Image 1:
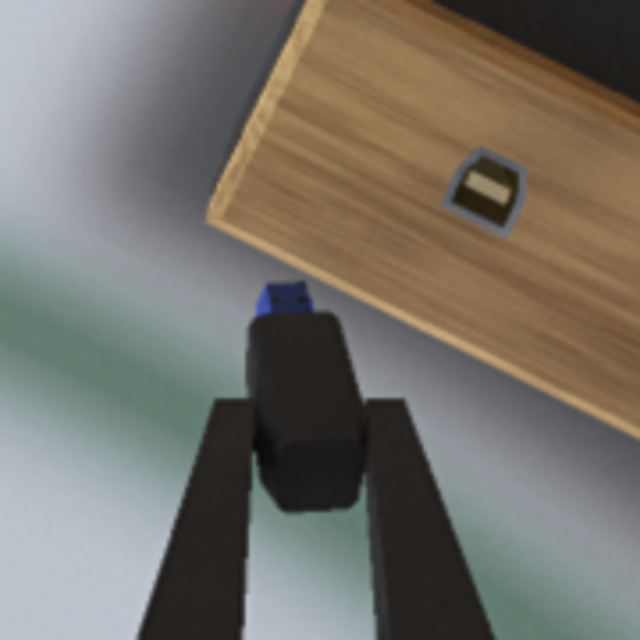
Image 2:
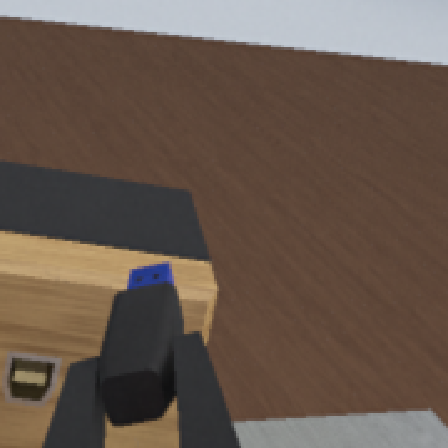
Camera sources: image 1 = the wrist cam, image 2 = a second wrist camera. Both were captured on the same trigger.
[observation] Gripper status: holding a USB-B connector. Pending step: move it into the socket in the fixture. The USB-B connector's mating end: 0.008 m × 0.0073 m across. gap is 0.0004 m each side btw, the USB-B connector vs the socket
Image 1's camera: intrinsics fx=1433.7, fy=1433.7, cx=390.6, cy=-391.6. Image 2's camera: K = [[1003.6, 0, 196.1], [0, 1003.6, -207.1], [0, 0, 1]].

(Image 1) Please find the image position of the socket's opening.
[488, 189]

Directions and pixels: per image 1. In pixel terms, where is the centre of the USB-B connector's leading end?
[284, 307]

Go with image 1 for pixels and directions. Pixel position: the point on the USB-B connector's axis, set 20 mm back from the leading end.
[299, 381]

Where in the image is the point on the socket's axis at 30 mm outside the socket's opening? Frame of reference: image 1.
[508, 267]

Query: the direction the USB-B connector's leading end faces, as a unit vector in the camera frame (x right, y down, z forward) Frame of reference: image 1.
[-0.17, 0.01, 0.99]

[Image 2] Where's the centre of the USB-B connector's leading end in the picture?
[154, 282]

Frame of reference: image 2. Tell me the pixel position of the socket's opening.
[29, 379]

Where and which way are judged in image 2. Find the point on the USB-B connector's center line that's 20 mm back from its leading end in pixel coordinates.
[145, 333]

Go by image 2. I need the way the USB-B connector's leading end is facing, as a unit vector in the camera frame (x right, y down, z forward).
[0.04, 0.02, 1.00]

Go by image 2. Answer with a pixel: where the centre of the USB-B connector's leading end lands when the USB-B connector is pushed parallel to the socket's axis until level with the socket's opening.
[152, 269]

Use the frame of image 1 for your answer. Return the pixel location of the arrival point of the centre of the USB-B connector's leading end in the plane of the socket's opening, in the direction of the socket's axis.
[286, 291]

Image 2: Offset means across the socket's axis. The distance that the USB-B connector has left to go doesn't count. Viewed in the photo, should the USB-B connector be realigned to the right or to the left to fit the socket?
Left

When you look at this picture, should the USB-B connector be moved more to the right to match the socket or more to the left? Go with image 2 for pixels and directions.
left

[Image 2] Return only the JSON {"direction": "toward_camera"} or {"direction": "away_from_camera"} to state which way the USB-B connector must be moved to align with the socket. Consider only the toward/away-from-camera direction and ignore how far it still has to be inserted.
{"direction": "away_from_camera"}

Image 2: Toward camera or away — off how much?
20.0 mm toward the camera.

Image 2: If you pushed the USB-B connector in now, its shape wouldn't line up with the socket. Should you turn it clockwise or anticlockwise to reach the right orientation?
Turn it clockwise.

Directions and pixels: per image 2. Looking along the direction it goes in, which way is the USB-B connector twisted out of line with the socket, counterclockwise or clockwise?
It's twisted 24° counterclockwise out of line.

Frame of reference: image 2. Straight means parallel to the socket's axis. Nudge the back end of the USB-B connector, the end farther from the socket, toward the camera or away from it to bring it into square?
Away from it

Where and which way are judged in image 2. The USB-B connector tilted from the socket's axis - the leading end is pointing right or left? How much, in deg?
10 deg right

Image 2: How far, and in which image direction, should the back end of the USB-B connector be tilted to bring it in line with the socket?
10° to the right

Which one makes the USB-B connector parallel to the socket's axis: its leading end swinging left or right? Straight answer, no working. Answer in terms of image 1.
right

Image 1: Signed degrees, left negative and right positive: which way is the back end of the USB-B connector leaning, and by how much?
+9°

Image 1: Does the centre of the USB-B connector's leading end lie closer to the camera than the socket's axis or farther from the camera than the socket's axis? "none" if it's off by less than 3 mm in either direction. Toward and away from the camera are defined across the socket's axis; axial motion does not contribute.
farther

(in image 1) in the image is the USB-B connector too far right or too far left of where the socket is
too far left

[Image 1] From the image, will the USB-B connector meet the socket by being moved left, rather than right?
No
